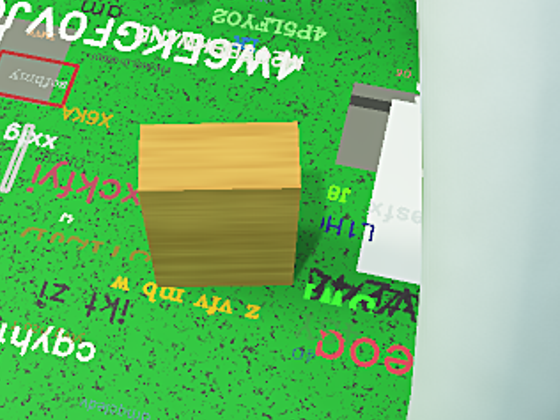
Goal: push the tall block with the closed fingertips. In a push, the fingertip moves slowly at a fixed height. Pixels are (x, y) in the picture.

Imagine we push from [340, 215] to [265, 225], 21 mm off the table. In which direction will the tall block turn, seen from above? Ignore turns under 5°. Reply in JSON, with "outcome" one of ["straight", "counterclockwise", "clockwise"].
{"outcome": "straight"}
